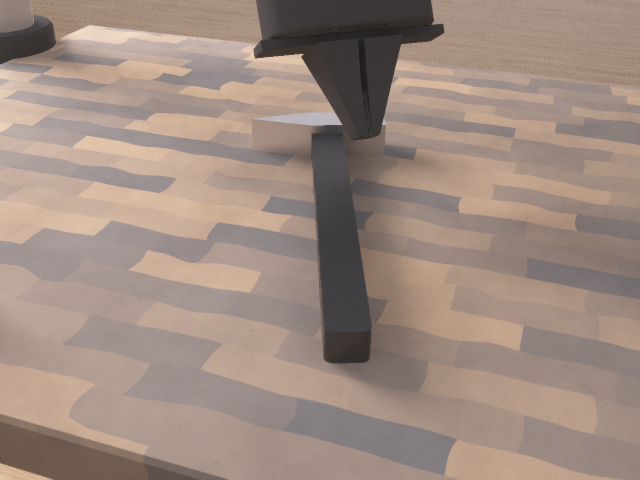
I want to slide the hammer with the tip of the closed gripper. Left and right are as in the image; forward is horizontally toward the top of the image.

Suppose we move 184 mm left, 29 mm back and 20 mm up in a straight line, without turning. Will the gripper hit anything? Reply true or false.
false
